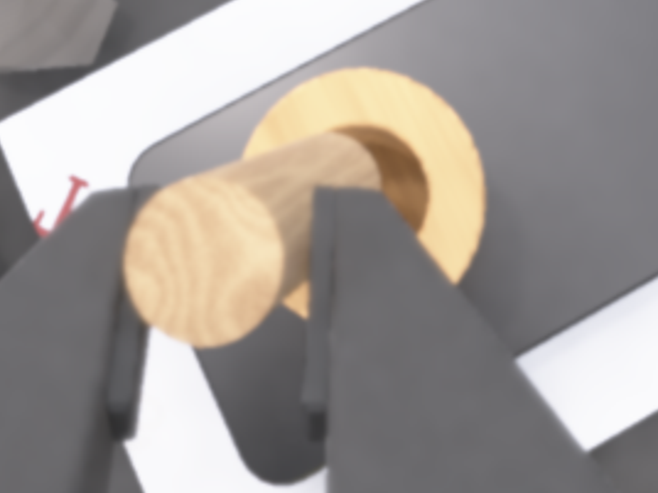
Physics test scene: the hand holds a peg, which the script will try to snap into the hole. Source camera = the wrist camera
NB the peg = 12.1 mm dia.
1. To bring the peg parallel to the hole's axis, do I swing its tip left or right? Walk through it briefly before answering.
Tip at [327, 189]
50 mm back along its center line: [220, 251]
If it were straight, that would be at [281, 152]
The difference has a component of 59.4 px left
At about 12.55 px/mm, that's 59.4 / 12.55 = 4.7 mm
Its tail end leans asin(4.7 / 50) = 5° that way, so its tip points right
So: Left
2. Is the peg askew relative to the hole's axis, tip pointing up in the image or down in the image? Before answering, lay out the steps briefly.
Tip at [327, 189]
50 mm back along its center line: [220, 251]
If it were straight, that would be at [281, 152]
The difference has a component of 98.5 px down in the image
At about 13.23 px/mm, that's 98.5 / 13.23 = 7.4 mm
Its tail end leans asin(7.4 / 50) = 9° that way, so its tip points up in the image
So: Up
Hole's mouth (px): [360, 195]
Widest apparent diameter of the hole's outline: 145 px
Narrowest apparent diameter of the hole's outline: 137 px
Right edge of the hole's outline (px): [429, 195]
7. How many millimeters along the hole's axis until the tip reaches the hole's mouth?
Can't tell exactly from nearly end-on: probably 0 to 19 mm. A look from the side would settle it.
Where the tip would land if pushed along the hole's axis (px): [330, 191]
